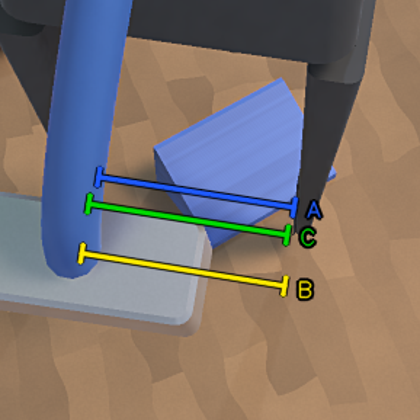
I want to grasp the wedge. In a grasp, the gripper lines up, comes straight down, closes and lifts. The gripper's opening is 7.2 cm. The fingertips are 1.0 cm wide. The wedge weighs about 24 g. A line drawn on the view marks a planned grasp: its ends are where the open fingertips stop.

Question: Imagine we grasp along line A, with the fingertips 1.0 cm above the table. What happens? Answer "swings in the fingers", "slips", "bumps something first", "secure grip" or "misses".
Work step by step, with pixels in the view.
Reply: Open fingertips: [98, 177] and [294, 207]
Way in: clear.
The fingers overlap it by 1.0 cm from their tips.
They meet a corner or a slope.
That's too steep for friction to hold.
Answer: slips
